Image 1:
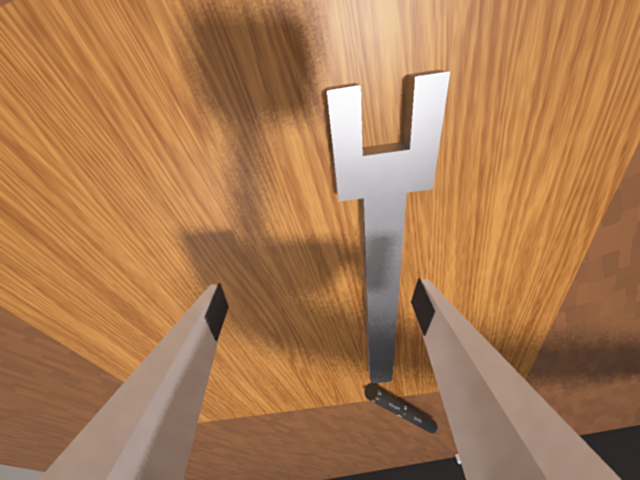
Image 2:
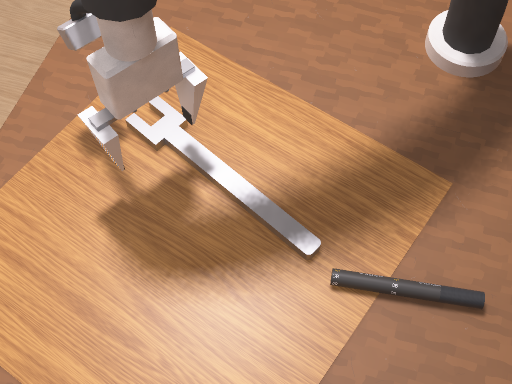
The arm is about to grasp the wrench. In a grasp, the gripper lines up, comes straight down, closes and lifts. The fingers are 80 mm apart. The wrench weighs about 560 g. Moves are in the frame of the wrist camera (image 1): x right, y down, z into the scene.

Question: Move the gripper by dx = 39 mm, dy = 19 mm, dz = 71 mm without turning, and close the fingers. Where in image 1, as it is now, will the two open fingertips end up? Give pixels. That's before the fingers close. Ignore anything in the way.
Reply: (318, 300) and (431, 297)

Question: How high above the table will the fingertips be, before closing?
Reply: 7 mm

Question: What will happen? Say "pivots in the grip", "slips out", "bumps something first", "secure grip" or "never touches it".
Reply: secure grip

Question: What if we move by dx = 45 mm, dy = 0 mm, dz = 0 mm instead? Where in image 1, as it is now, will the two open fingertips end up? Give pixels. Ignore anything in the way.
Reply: (332, 295) and (520, 290)

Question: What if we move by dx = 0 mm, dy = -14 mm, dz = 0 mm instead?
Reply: (225, 260) and (413, 256)

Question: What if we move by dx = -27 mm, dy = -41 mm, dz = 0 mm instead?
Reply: (160, 197) and (349, 193)

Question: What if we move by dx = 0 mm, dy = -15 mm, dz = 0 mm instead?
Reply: (225, 259) and (414, 254)

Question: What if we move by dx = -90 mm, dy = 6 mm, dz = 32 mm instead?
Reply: (82, 292) and (228, 289)

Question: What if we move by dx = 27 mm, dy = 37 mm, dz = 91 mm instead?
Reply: (303, 316) and (405, 314)

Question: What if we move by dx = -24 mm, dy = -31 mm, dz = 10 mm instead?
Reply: (180, 224) and (353, 220)

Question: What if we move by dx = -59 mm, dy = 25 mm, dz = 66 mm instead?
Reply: (175, 310) and (292, 307)
